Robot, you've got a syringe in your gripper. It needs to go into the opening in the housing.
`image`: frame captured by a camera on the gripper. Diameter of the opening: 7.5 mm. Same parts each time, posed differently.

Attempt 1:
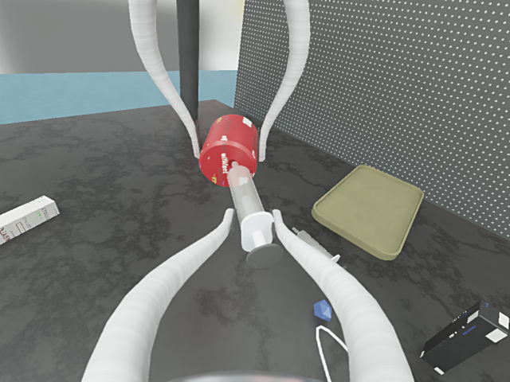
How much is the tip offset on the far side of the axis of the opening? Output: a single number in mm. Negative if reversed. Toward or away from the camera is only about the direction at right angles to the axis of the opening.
-1.3

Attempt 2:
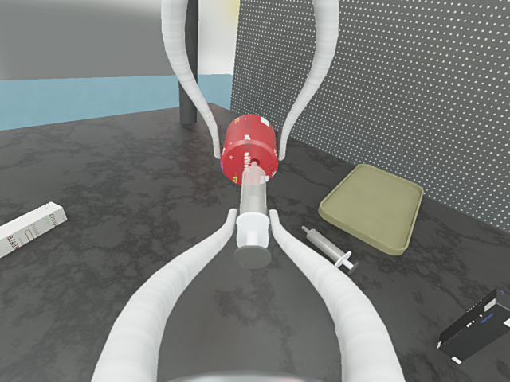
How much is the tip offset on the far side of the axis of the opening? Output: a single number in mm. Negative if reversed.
-0.1
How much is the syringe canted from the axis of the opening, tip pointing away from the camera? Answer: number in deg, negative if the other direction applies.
0

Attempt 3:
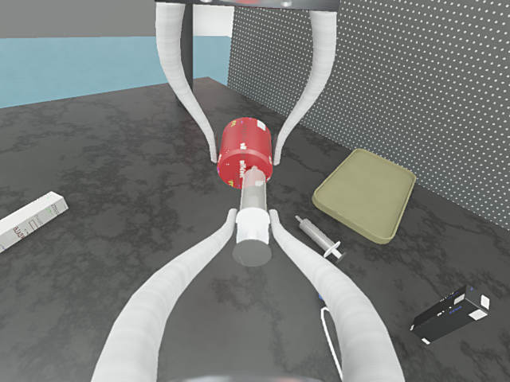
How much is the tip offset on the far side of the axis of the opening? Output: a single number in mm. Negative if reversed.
-4.0
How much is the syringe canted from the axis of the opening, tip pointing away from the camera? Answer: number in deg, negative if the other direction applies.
12

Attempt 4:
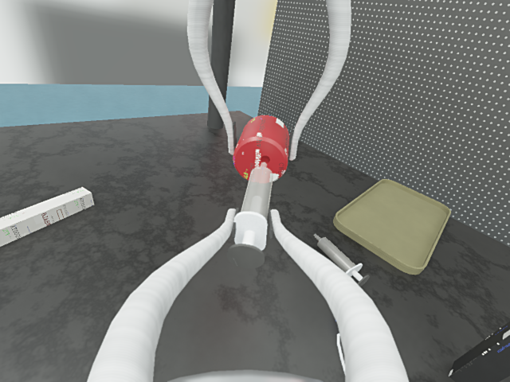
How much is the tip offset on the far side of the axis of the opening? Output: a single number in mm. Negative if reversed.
-1.4
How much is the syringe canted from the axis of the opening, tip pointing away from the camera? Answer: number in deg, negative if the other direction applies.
-2

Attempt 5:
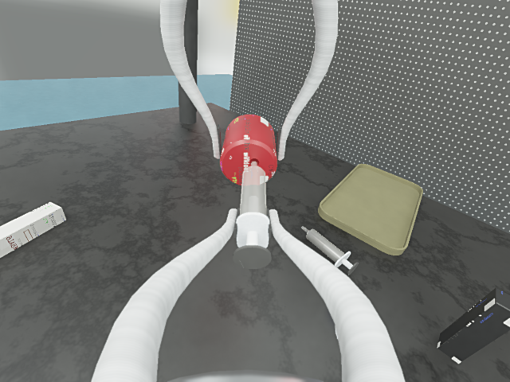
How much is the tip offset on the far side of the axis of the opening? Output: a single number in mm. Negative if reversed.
0.0
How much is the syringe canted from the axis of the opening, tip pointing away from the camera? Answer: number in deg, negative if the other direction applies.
0

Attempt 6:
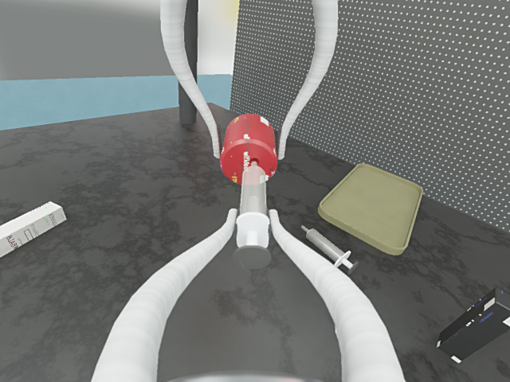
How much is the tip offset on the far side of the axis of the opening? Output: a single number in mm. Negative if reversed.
0.2
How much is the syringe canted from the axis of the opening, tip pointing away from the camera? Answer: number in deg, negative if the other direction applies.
0

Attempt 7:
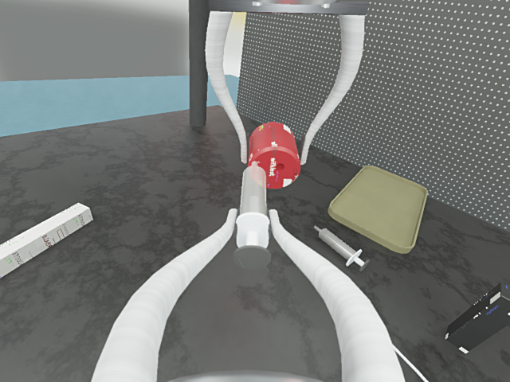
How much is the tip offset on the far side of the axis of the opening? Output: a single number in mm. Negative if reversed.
-14.0
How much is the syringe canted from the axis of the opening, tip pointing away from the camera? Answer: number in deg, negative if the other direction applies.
0

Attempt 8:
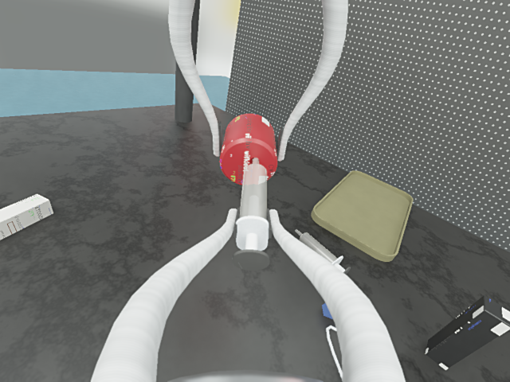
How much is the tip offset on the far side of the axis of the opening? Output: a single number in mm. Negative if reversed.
-2.1
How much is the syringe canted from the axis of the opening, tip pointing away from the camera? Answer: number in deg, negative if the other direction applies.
-5
